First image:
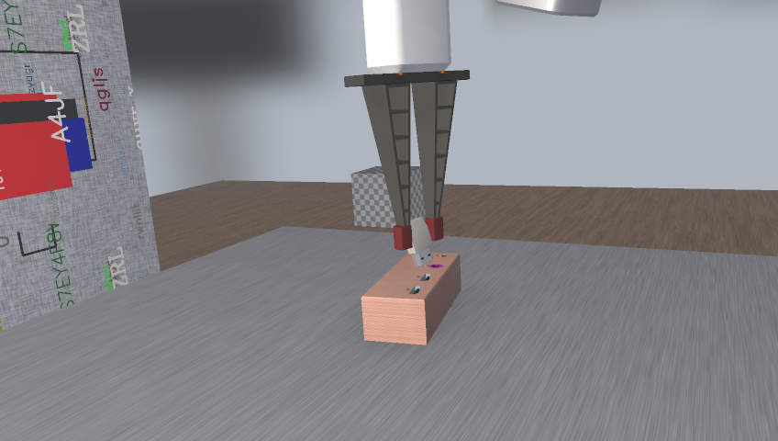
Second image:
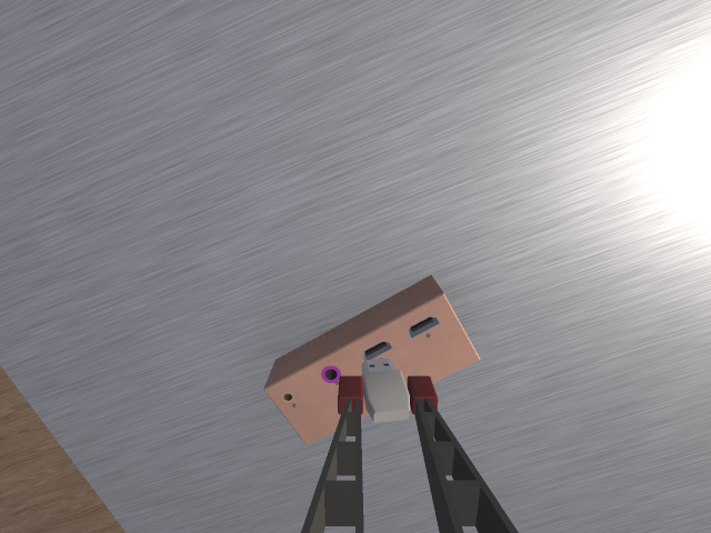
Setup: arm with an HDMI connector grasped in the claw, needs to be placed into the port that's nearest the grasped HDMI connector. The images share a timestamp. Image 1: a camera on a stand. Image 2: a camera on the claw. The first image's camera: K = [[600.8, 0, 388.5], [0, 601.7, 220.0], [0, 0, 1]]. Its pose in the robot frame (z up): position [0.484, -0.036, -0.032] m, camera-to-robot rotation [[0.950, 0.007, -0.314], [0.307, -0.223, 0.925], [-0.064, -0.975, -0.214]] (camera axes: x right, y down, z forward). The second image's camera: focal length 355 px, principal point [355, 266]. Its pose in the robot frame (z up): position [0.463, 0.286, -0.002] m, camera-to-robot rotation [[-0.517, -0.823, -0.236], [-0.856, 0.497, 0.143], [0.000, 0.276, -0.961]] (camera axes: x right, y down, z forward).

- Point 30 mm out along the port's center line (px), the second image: [380, 389]
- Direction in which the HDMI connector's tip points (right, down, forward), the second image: [-0.14, -0.47, 0.87]
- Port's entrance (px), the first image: [426, 277]
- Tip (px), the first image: [425, 263]
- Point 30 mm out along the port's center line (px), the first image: [424, 232]
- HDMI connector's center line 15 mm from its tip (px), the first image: [418, 241]
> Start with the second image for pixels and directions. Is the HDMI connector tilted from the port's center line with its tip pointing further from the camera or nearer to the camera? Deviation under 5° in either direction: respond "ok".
Nearer
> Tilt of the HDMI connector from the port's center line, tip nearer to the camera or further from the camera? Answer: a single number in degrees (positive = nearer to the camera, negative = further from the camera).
13
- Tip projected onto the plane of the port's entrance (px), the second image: [375, 351]
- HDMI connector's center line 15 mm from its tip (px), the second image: [384, 388]
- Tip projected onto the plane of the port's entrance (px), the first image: [426, 277]
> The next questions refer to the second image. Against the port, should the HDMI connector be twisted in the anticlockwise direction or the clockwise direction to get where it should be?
anticlockwise
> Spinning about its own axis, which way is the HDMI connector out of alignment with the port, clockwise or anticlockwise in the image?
It's out clockwise.
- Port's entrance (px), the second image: [375, 350]
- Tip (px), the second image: [377, 362]
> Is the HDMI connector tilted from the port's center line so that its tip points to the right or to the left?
Left
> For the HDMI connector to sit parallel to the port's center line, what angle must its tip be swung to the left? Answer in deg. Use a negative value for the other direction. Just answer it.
-6
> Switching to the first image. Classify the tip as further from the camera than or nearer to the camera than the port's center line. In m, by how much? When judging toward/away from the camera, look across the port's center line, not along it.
0.0002 m further
